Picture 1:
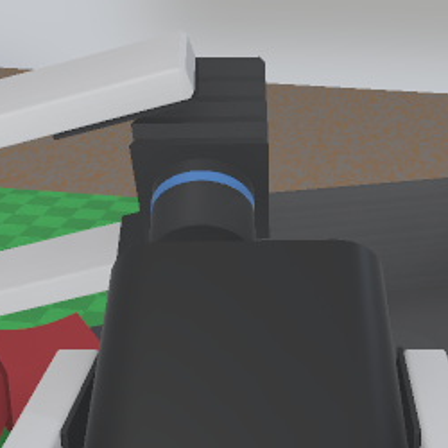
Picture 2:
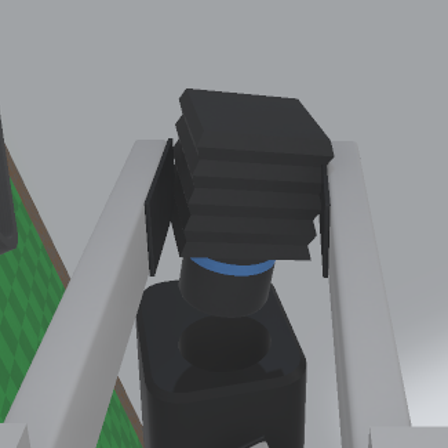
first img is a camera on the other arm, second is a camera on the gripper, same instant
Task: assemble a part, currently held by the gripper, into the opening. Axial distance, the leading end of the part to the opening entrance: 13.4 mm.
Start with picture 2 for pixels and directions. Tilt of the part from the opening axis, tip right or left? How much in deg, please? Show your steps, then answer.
Tip at [223, 292]
30 mm back along its center line: [247, 154]
If it were straight, that would be at [220, 154]
The difference has a component of 27.0 px right
At about 5.39 px/mm, that's 27.0 / 5.39 = 5.0 mm
Its back end leans asin(5.0 / 30) = 10° that way, so its tip points left
So: 10° left
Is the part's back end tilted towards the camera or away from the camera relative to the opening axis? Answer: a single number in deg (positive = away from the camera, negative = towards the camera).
1
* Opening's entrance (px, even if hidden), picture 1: [211, 310]
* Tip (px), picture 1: [202, 258]
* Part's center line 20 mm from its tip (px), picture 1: [203, 173]
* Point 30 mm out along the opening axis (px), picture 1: [216, 195]
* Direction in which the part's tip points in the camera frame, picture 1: [0.05, 0.80, -0.59]
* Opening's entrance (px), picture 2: [225, 341]
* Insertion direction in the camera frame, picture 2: [-0.02, 0.93, 0.37]
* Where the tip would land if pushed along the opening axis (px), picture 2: [223, 347]
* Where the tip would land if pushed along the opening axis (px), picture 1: [199, 313]
